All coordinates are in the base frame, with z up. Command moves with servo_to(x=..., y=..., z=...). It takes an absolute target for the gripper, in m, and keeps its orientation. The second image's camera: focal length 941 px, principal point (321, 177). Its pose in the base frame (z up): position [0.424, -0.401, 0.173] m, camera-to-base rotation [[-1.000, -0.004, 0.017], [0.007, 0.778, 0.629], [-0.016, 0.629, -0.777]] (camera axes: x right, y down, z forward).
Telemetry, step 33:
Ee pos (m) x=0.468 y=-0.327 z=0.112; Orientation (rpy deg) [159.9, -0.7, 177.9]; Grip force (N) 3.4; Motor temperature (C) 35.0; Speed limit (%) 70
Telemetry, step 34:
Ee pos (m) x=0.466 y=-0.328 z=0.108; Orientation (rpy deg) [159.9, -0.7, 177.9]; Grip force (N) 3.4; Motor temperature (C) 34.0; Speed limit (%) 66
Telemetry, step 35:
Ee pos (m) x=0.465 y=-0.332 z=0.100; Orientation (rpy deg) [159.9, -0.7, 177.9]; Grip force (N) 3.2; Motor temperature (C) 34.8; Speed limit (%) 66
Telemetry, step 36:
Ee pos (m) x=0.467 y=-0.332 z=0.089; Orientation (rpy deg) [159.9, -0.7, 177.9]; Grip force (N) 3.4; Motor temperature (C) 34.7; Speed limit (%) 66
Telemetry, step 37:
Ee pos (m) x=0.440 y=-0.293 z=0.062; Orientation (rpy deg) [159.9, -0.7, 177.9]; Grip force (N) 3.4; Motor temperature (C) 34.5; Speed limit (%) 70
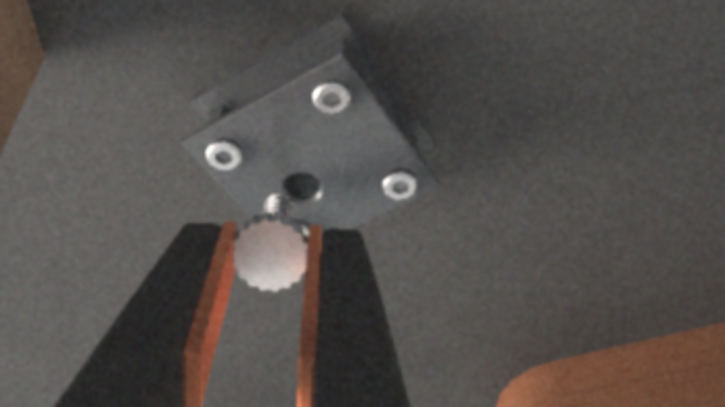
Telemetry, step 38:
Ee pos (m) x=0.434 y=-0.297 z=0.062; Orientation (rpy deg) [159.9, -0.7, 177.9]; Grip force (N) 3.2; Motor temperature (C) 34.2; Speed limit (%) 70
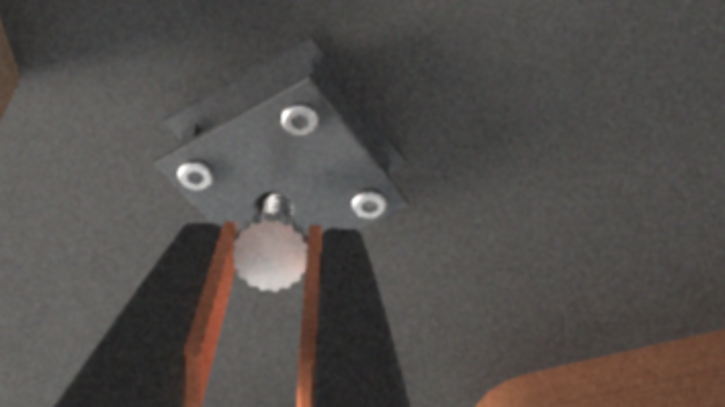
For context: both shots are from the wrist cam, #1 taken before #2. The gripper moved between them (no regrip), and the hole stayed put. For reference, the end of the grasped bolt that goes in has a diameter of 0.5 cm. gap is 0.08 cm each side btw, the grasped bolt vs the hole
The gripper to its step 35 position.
servo_to(x=0.465, y=-0.332, z=0.100)
